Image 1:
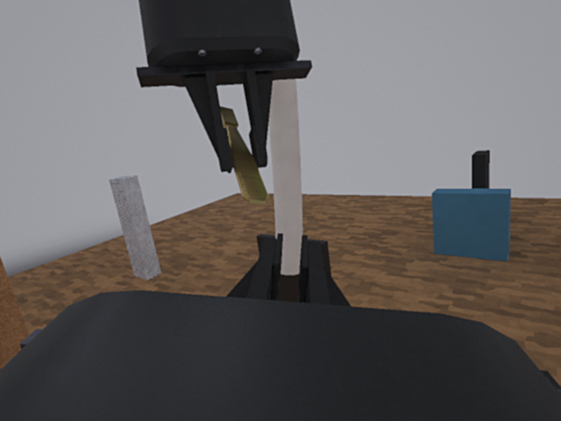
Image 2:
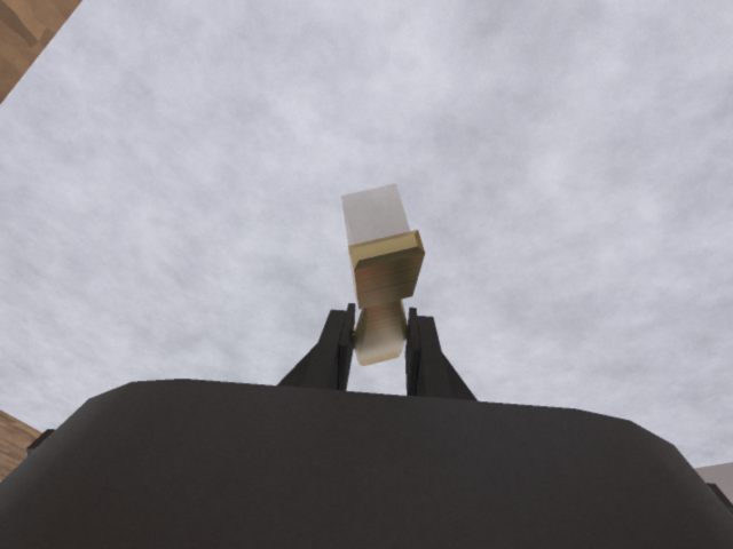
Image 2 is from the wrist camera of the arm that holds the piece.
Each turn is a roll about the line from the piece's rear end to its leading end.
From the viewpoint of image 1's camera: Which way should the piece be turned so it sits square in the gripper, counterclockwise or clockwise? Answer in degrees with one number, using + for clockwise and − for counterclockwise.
-18

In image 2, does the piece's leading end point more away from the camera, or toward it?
away

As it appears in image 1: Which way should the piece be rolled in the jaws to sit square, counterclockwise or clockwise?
counterclockwise
